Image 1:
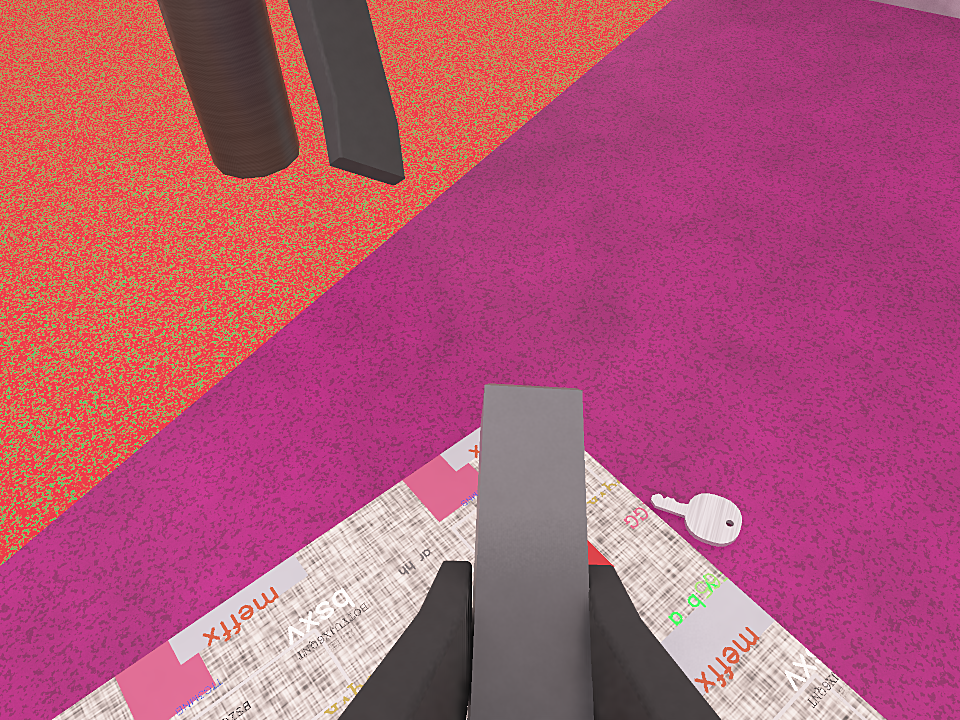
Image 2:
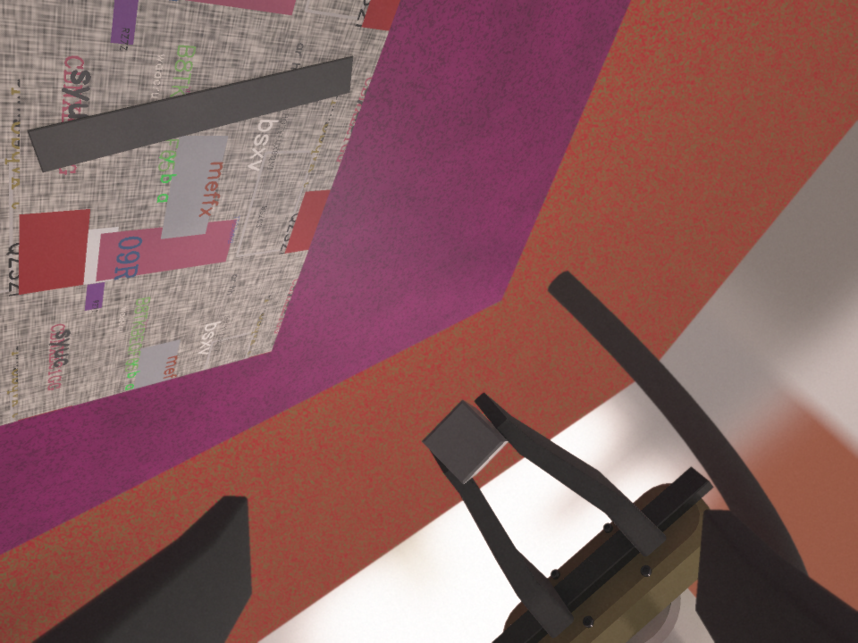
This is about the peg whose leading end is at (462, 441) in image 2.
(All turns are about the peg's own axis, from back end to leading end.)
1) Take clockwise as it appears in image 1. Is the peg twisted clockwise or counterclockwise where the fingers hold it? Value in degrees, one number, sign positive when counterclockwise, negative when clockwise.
-4
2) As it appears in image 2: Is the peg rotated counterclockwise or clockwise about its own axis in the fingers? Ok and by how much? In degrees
counterclockwise, 4°
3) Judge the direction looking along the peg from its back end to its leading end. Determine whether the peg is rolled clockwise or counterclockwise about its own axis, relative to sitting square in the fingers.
clockwise
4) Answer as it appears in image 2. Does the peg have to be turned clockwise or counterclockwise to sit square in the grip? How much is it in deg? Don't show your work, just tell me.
clockwise, 4°
